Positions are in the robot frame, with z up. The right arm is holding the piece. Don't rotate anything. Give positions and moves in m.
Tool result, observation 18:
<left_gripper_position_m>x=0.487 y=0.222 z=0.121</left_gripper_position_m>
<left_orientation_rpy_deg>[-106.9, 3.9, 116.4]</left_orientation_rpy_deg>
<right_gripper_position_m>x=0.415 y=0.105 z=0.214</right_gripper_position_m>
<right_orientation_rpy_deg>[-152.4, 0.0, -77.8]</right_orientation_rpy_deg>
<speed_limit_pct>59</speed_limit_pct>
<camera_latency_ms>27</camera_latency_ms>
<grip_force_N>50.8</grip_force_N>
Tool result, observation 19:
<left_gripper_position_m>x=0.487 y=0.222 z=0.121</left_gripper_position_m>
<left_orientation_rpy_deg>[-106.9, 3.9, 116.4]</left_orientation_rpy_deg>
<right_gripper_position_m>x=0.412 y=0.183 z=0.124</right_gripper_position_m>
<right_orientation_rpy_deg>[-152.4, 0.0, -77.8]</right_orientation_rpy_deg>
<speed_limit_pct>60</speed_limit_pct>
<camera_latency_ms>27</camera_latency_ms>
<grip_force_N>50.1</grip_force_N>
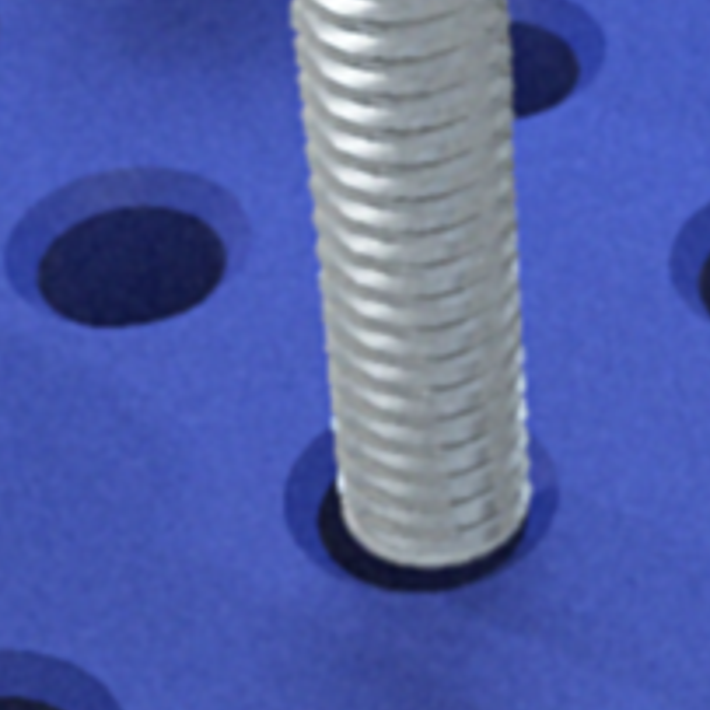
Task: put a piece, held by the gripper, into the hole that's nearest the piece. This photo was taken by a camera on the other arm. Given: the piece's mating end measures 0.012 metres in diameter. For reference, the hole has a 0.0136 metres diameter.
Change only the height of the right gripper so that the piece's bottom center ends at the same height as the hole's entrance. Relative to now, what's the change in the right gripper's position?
x=0.000 y=0.000 z=0.000

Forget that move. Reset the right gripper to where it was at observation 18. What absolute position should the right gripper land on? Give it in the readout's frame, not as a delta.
x=0.415 y=0.105 z=0.214

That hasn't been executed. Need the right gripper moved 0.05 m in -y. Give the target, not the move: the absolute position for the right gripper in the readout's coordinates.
x=0.412 y=0.133 z=0.124
